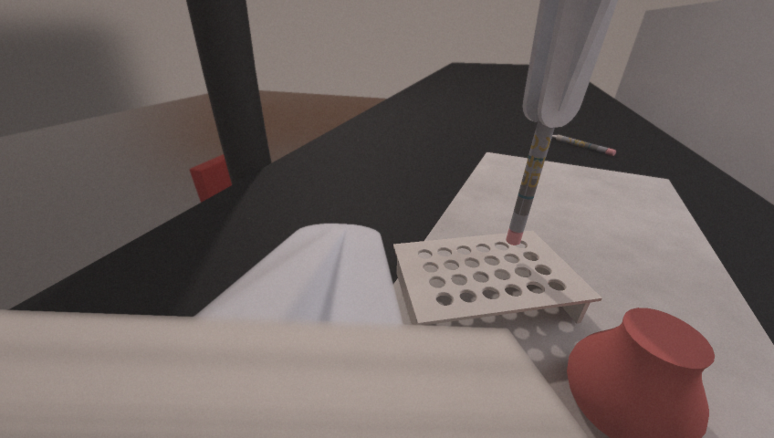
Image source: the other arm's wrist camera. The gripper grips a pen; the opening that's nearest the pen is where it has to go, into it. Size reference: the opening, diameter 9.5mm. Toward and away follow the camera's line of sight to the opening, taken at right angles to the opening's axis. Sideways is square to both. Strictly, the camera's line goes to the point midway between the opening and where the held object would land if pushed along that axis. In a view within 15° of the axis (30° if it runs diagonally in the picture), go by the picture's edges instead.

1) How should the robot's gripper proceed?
Tilt the pen's top 3 degrees toward the viewer, pivoting on its leading end. Shift the pen 1.8 mm to the right and 1.7 mm toward the viewer. Then guide it straight in.
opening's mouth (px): (511, 258)
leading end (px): (512, 242)
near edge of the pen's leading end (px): (511, 245)
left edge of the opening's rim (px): (504, 256)
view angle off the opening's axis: 55 degrees
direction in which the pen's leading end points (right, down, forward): [-0.04, 0.87, 0.49]
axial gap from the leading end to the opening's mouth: 10.8 mm
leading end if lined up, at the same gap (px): (515, 244)
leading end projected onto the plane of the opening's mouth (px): (509, 255)
